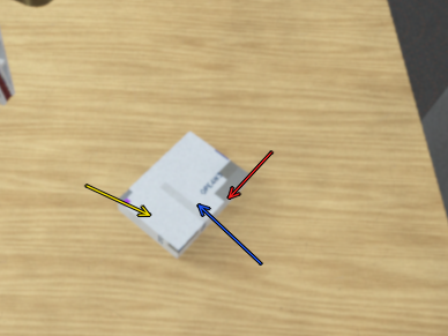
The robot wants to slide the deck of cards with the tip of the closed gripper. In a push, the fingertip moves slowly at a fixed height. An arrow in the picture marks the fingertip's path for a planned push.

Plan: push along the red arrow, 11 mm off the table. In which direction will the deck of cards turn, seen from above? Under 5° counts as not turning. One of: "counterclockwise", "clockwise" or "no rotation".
clockwise
